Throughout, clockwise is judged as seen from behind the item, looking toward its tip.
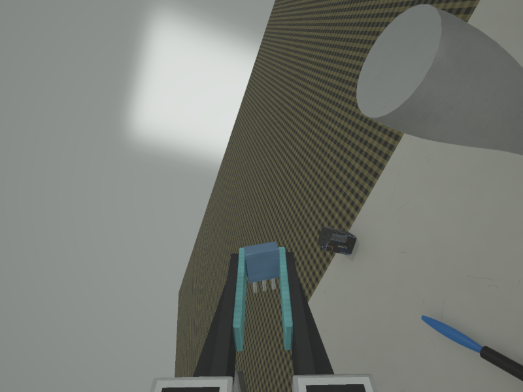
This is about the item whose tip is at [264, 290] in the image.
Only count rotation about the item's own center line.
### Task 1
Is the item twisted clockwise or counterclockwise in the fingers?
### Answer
Counterclockwise
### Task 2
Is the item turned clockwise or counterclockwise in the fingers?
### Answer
Counterclockwise
